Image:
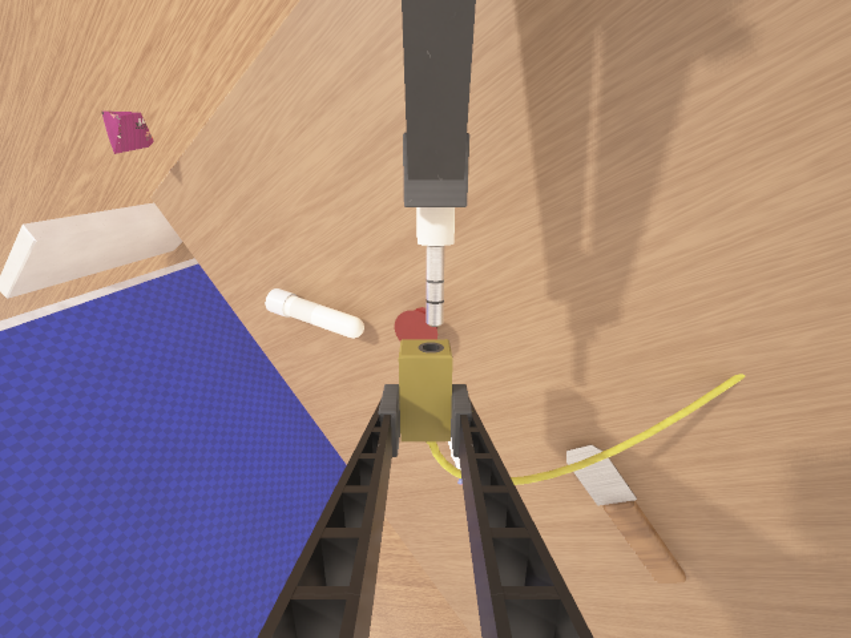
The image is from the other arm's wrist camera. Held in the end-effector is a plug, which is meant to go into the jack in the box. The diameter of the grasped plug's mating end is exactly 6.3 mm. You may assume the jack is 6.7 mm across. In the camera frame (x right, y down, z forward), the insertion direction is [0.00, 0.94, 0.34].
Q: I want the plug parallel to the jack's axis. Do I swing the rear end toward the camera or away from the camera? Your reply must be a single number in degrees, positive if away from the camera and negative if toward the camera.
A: 0
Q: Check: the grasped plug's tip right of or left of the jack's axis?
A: right
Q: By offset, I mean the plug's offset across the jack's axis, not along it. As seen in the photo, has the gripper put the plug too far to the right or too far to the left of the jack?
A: It has put it too far to the right.
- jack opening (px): (431, 347)
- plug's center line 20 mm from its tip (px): (435, 271)
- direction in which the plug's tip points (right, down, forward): [0.00, 0.94, 0.33]
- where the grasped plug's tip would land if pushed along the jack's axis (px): (434, 347)
